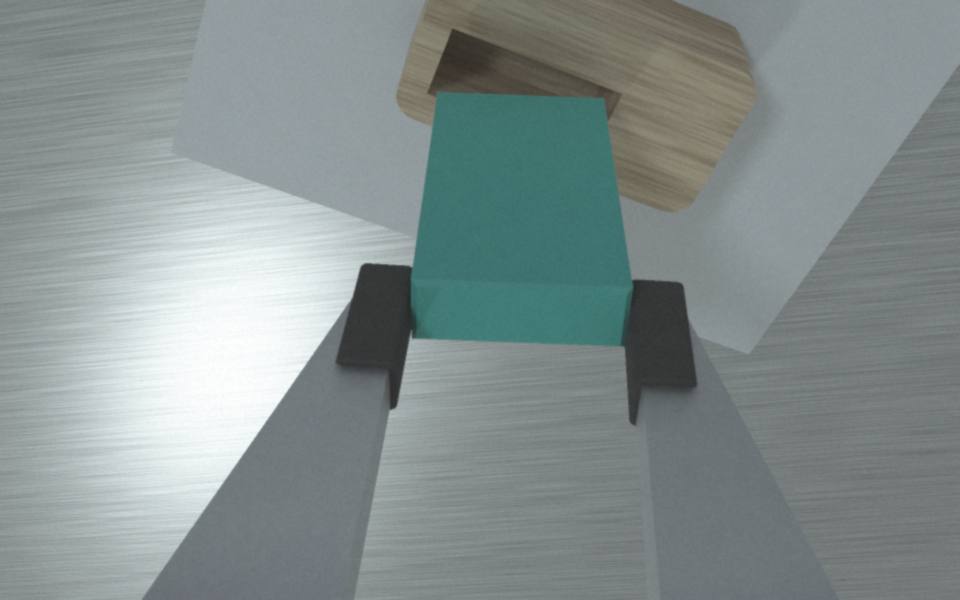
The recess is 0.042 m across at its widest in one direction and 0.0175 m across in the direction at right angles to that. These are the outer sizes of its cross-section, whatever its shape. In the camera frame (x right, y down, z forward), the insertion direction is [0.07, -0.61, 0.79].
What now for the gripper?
Tilt the held piece's rear end 2° left and 2° to the far side, pivoting on its tip. Roll it 19° clockwise, as seen from its rear end. Shift the held piece 2.1 mm to the near side. Then push it straight in.
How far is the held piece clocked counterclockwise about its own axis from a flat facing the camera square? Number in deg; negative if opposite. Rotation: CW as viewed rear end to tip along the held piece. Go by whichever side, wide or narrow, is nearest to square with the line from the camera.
-3
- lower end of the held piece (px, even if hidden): [519, 119]
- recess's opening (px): [524, 93]
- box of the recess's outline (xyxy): [426, 28, 622, 154]
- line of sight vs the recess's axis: 27°
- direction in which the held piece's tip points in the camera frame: [0.03, -0.58, 0.81]
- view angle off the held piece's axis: 26°
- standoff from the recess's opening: 8.6 mm
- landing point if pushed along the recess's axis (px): [520, 101]
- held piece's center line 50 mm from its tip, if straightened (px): [509, 245]
